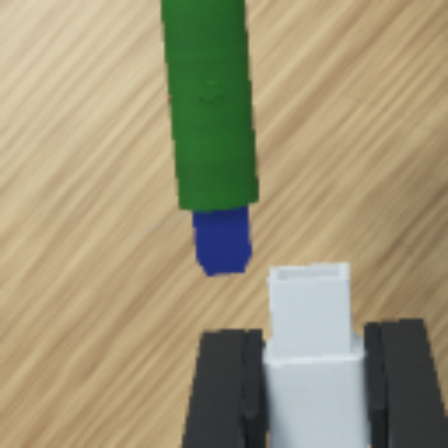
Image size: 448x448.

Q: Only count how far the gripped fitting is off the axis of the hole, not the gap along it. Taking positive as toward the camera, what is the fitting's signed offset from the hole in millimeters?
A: -2.6 mm

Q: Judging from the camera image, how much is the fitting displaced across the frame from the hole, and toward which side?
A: 10.6 mm toward the left

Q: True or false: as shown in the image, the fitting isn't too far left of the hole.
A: False

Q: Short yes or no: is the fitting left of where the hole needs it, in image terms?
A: Yes
